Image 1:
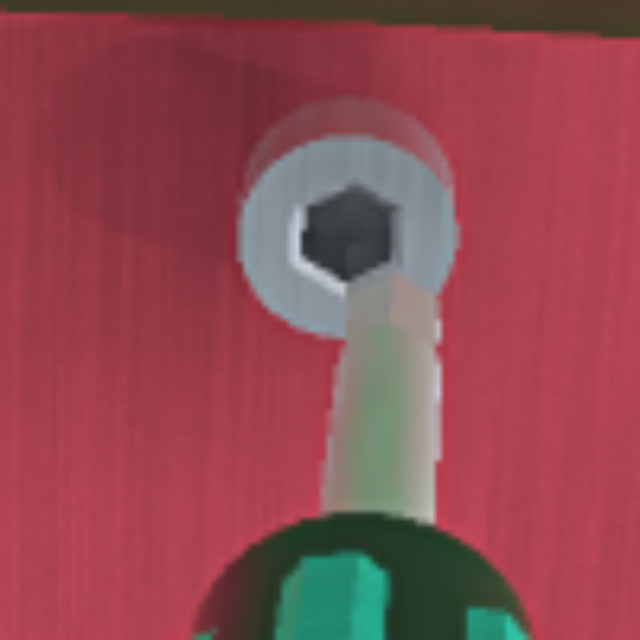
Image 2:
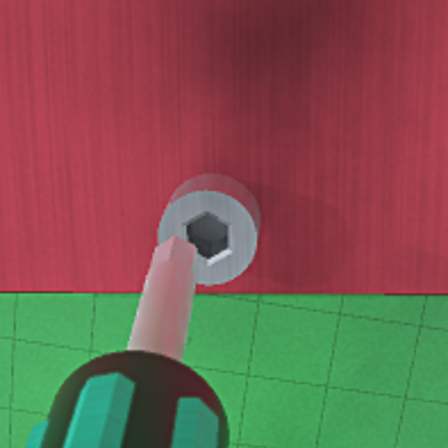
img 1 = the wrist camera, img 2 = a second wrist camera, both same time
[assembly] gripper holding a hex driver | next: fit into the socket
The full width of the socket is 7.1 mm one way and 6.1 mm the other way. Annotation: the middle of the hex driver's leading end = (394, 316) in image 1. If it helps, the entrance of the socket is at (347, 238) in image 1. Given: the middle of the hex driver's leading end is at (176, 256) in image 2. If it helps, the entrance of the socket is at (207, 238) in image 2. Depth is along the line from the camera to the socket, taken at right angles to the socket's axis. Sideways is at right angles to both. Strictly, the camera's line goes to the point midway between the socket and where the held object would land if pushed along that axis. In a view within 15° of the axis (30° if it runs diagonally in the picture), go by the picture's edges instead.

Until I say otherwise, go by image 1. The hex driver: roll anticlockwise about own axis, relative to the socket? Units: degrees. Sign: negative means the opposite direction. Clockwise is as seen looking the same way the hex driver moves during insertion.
2
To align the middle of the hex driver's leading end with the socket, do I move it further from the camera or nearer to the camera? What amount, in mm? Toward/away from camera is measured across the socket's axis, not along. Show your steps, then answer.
Image 1: tip at (394, 316), socket at (347, 238)
Image 2: tip at (176, 256), socket at (207, 238)
Let g be the gap along the axis, d the offset away from image 1's camera, and s the offset to the right in image 1
s ≈ 2.9 mm
In image 1 it looks 5.1 mm out along the axis: 0.34 g + 0.94 d - 0.02 s = 5.1
In image 2 it looks 3.6 mm out along the axis: 0.35 g - 0.87 d + 0.36 s = 3.6
Solving: g = 11.0 mm, d = 1.5 mm
=> 1.5 mm nearer
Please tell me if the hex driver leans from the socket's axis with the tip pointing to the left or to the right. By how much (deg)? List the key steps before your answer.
Tip at (394, 316)
30 mm back along its center line: (376, 507)
If it were straight, that would be at (401, 508)
The difference has a component of 24.6 px to the left
At about 17.74 px/mm, that's 24.6 / 17.74 = 1.4 mm
Its rear end leans asin(1.4 / 30) = 3° that way, so its tip points to the right
=> 3 deg right
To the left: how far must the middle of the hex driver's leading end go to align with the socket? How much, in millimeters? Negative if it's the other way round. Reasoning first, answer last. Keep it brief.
Tip at (394, 316), socket at (347, 238)
Gap along the axis ≈ 11.2 mm
Pushed straight in, it lands at (391, 257)
Its miss has a component of 43.7 px to the right
Scale that way ≈ 14.86 px/mm
Offset = 43.7 / 14.86 = 2.9 mm
=> 2.9
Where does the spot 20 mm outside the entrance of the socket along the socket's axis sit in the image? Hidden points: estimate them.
(347, 347)
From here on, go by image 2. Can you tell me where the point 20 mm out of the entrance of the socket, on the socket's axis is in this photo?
(191, 289)
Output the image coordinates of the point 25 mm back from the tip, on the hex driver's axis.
(160, 330)
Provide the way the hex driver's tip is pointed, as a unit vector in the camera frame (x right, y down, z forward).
[-0.12, -0.38, 0.92]
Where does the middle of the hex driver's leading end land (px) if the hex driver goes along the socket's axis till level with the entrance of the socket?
(186, 230)
